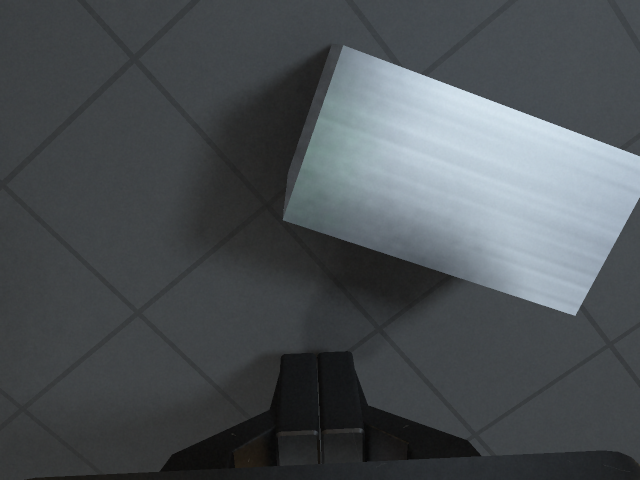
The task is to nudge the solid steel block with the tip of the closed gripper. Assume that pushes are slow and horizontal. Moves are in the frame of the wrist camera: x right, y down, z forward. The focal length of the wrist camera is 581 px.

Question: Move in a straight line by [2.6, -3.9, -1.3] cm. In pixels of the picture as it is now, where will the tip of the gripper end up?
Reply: [447, 195]

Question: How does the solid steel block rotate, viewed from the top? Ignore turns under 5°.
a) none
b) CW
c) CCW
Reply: c
